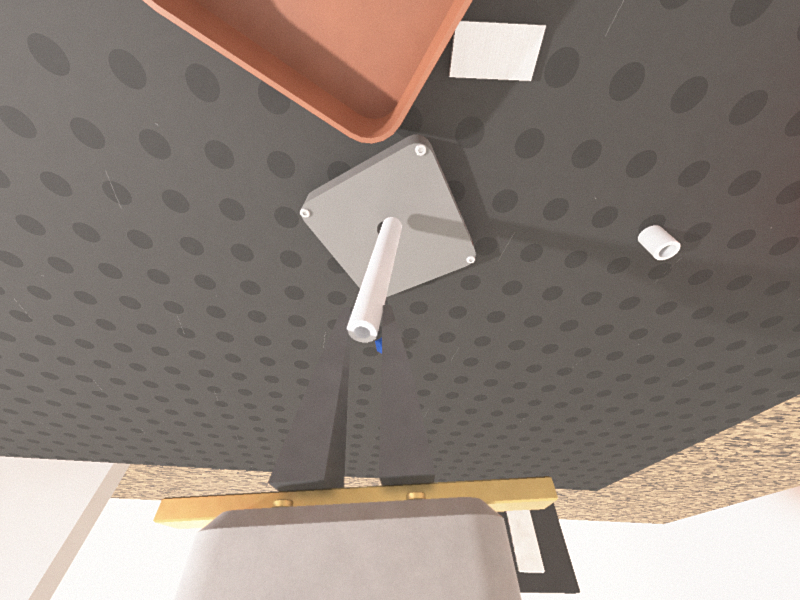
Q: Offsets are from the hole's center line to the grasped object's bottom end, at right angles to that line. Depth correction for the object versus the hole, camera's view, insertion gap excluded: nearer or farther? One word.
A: farther
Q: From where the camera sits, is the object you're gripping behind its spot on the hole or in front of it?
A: In front
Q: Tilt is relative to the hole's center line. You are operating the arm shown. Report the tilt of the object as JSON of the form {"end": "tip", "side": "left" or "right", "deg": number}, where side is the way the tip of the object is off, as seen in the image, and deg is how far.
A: {"end": "tip", "side": "right", "deg": 6}
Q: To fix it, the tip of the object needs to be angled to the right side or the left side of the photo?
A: It needs to be angled to the left side.
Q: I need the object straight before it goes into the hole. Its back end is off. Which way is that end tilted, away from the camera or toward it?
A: Toward the camera.
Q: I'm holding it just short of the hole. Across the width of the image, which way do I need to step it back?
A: To the left.
